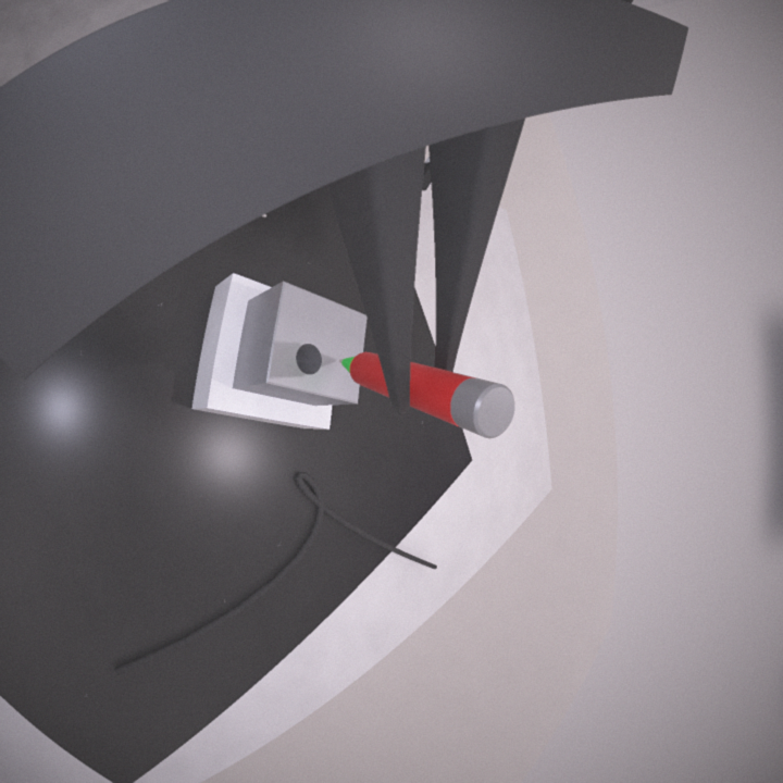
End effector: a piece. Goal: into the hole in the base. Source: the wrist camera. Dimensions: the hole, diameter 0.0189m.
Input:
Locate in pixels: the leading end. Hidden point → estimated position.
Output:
(340, 360)

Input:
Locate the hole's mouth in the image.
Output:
(309, 359)

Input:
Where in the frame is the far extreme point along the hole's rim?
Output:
(321, 356)

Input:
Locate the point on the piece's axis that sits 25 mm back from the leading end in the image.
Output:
(355, 365)

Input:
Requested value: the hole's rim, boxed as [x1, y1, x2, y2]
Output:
[295, 343, 321, 374]

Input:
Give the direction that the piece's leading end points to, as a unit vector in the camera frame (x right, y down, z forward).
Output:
[-0.46, -0.18, 0.87]

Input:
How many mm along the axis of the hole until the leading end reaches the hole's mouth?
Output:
3 mm

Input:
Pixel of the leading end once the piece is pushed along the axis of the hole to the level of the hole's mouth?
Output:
(336, 361)

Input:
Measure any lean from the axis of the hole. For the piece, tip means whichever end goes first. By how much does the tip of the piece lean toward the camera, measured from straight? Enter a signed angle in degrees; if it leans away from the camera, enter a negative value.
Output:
-20°

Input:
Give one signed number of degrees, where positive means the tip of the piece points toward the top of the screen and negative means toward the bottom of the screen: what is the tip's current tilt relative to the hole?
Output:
10

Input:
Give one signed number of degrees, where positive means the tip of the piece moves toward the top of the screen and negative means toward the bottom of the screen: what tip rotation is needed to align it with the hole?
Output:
-10

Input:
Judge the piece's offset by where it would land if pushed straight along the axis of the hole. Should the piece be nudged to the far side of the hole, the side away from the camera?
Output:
No

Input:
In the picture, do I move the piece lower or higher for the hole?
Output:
Move it higher in the picture.

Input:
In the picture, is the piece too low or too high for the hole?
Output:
It's too low in the picture.

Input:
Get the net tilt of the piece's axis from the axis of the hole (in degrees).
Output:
23
